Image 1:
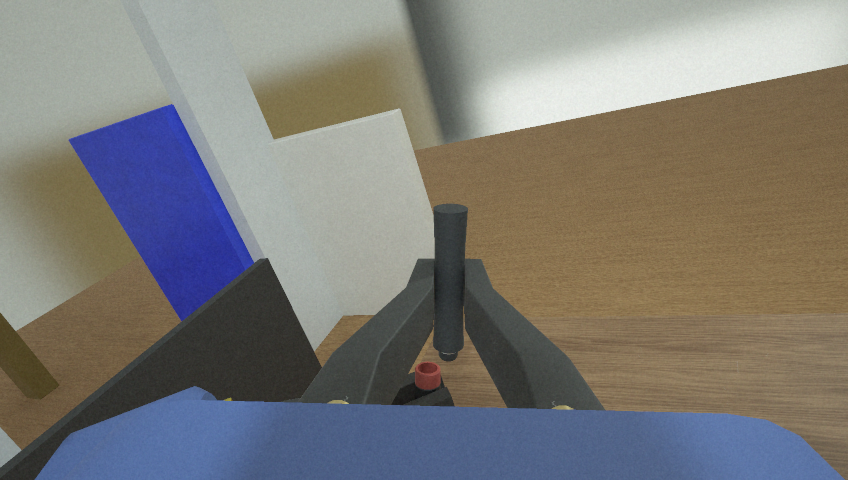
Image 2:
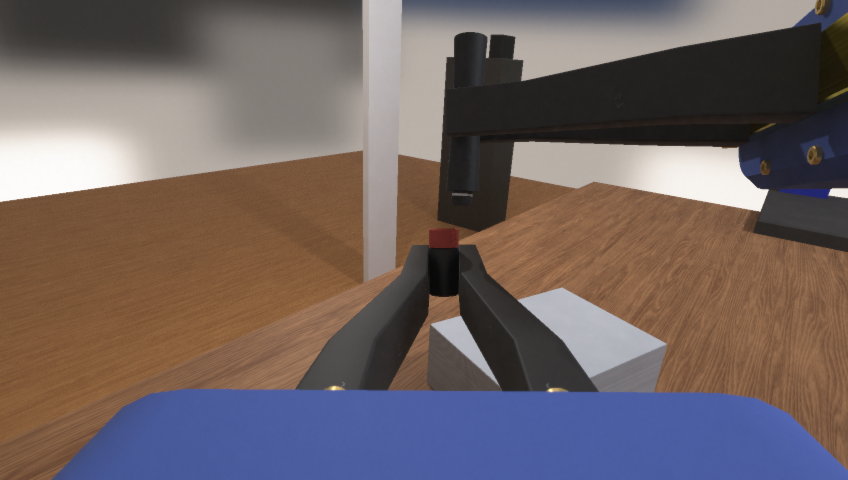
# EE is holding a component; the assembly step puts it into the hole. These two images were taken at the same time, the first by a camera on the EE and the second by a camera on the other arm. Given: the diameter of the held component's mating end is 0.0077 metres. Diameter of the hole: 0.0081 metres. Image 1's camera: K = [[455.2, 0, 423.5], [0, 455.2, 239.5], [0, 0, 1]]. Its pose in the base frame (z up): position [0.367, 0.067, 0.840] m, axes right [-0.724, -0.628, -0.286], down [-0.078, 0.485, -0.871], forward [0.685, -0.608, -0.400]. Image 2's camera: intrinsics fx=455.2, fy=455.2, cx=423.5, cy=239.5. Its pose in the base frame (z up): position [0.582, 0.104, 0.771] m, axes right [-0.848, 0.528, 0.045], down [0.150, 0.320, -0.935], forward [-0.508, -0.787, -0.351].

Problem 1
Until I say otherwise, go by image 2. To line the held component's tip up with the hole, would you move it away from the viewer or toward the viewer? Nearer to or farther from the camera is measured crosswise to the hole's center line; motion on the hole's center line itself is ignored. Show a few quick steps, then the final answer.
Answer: Image 2: tip at (461, 205), hole at (443, 228)
Image 1: tip at (448, 356), hole at (427, 368)
Let g be the gap along the axis, d the offset away from image 2's camera, and s the offset to the right in image 2
s ≈ 6.6 mm
In image 2 it looks 8.6 mm out along the axis: 1.0 g + 0.02 d = 8.6
In image 1 it looks 8.1 mm across the axis (right is positive): 0.98 d + 0.22 s = 8.1
Solving: g = 8.5 mm, d = 6.8 mm
=> toward

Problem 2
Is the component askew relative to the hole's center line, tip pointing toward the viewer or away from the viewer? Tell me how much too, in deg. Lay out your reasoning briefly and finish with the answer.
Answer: If it were straight, the component would be seen about 92° from end-on
It's seen about 91° from end-on
Its back end leans 92 - 91 = 1° toward the viewer, so its tip points away from the viewer
=> away, 1°

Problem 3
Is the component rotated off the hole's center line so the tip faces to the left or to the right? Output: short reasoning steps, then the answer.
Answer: Tip at (461, 205)
50 mm back along its center line: (469, 69)
If it were straight, that would be at (460, 70)
The difference has a component of 8.3 px to the right
At about 2.72 px/mm, that's 8.3 / 2.72 = 3.1 mm
Its back end leans asin(3.1 / 50) = 4° that way, so its tip points to the left
=> left
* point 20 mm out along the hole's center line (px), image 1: (427, 324)
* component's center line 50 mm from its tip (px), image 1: (450, 238)
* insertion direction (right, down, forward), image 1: [0.00, 0.96, 0.29]
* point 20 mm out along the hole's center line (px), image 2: (443, 173)
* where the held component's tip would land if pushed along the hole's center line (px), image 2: (461, 228)
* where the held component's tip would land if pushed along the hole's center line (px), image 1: (447, 375)
